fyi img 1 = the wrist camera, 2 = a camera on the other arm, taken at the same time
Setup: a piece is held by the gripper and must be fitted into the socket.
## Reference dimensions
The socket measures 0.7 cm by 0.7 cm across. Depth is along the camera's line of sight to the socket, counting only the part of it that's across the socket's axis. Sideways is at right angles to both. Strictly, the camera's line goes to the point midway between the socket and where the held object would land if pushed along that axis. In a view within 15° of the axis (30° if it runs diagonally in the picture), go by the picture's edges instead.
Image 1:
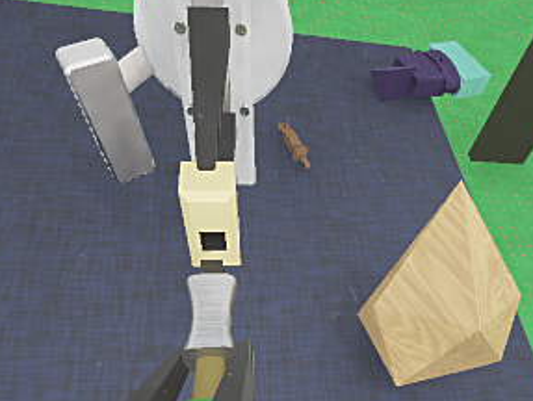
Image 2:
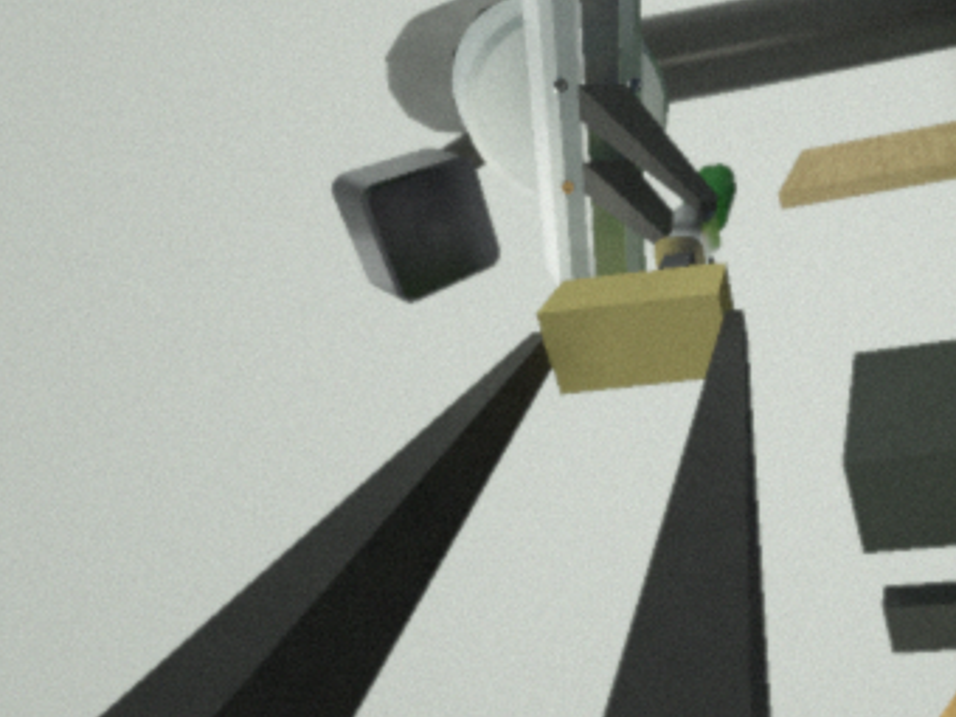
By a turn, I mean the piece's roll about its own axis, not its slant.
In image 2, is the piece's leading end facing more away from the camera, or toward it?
Toward
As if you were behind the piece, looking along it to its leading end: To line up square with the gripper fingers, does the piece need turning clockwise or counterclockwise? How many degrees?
Counterclockwise, 12°
